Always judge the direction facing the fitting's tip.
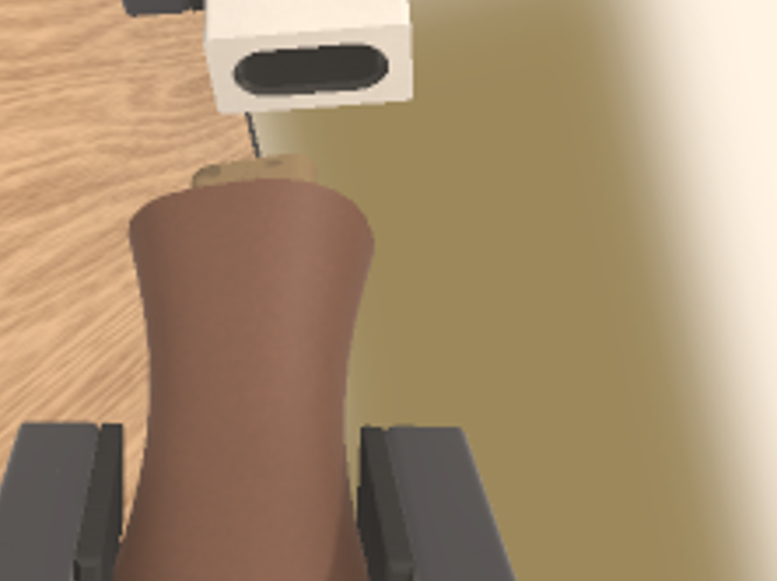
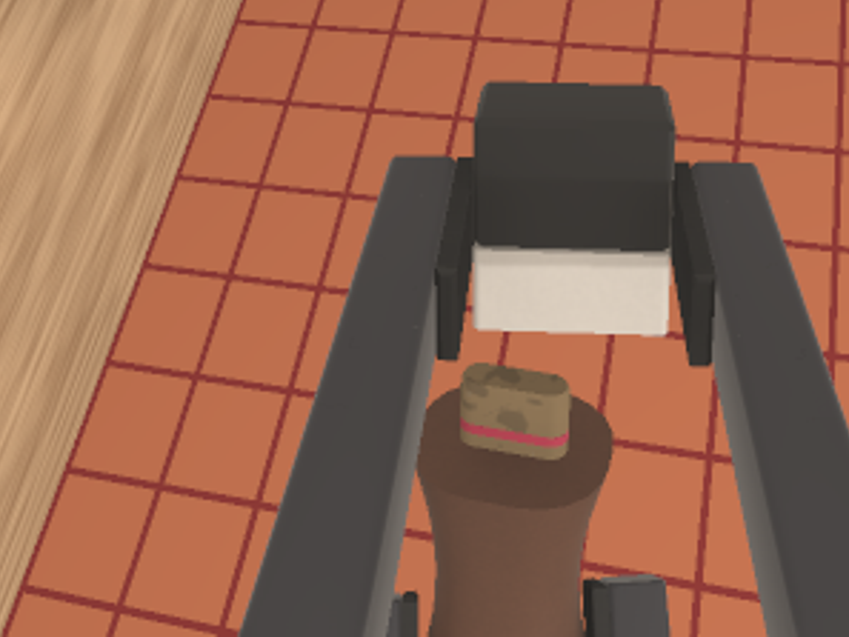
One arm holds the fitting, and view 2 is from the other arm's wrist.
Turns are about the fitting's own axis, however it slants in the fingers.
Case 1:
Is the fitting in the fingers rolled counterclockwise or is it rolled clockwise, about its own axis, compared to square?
Clockwise

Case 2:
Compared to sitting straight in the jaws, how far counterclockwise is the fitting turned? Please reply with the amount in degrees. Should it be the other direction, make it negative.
-18

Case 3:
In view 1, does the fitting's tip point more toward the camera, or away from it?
Away
